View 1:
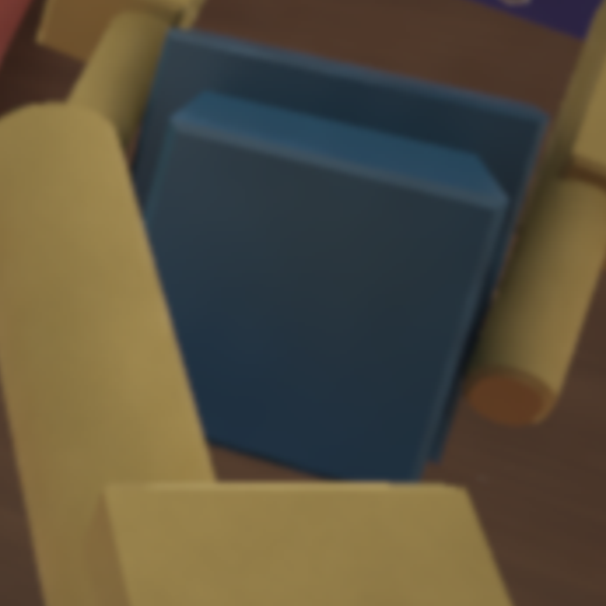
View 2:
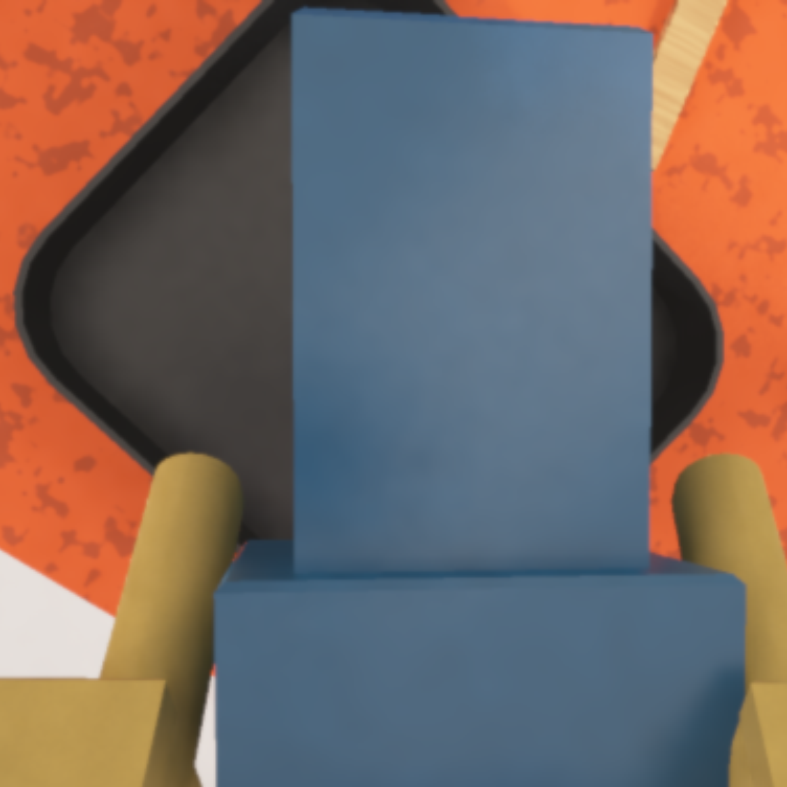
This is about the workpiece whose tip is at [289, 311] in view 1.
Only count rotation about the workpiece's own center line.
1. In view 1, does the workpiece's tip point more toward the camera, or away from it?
toward

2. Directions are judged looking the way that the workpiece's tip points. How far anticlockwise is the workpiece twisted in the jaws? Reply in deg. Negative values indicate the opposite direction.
-9
